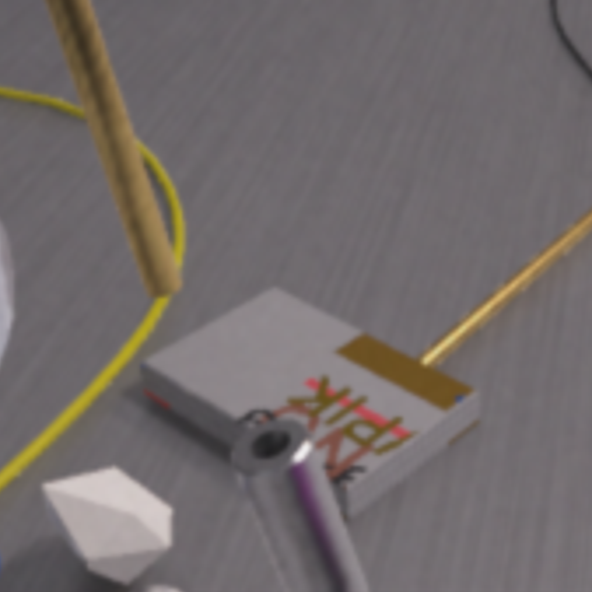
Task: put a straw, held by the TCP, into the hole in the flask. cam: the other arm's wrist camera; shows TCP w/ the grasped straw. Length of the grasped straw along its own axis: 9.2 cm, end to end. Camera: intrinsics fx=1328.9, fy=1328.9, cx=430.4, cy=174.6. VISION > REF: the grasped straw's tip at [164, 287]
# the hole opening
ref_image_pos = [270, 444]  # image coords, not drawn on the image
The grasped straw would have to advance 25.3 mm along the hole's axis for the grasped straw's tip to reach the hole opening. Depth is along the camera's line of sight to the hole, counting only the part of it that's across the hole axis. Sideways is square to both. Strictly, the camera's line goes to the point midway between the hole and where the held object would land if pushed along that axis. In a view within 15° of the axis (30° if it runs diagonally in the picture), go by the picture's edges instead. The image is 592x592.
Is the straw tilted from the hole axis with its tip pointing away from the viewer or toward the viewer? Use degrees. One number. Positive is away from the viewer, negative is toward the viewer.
1.7

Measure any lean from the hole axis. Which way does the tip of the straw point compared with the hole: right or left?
Left

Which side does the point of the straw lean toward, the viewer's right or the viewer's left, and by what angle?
The viewer's left, 3.0°
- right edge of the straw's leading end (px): [181, 280]
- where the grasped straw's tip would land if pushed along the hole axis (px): [232, 455]
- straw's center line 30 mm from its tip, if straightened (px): [66, 47]
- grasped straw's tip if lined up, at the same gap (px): [204, 275]
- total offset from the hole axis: 5 mm
